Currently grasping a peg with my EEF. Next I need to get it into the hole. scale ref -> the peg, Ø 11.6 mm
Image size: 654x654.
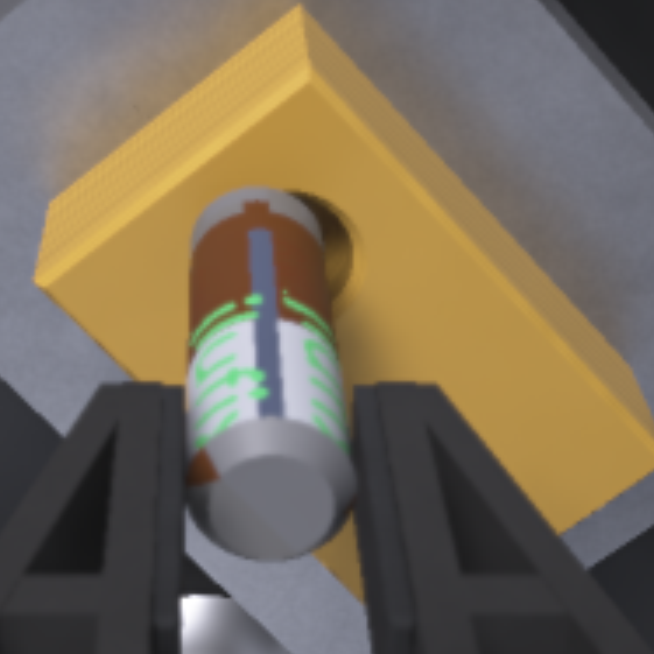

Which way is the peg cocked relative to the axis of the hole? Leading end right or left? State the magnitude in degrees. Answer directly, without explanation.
0°
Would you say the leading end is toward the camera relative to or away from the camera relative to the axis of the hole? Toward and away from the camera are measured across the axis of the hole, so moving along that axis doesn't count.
toward
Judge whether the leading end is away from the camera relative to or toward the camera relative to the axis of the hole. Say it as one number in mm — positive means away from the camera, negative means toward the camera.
-3
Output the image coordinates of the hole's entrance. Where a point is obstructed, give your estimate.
(283, 264)
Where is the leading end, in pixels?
(255, 236)
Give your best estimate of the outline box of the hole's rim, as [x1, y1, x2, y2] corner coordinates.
[212, 201, 355, 326]
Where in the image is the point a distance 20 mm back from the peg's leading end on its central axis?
(264, 378)
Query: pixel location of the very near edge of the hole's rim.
(279, 201)
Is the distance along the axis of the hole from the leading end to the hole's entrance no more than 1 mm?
yes
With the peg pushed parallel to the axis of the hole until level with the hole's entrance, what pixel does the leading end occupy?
(255, 235)
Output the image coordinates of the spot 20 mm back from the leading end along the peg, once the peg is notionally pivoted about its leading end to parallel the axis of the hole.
(264, 378)
